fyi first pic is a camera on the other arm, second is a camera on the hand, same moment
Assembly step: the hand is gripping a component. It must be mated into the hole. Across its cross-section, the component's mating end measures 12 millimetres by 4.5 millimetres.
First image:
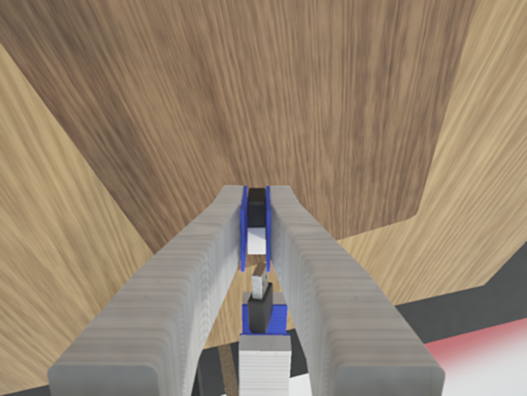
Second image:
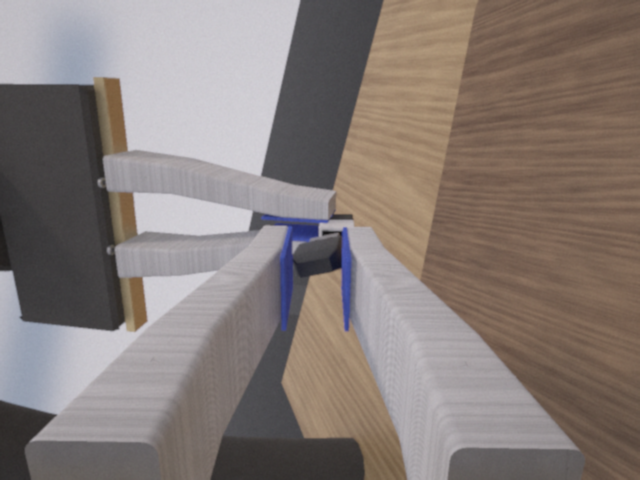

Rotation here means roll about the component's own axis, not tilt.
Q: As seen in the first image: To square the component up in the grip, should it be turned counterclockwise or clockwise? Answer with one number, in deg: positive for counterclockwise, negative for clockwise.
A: 14
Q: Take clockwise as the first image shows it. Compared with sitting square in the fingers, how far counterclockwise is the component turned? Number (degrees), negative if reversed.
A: -14
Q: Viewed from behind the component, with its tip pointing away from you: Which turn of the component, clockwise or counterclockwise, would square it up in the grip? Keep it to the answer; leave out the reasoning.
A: Clockwise
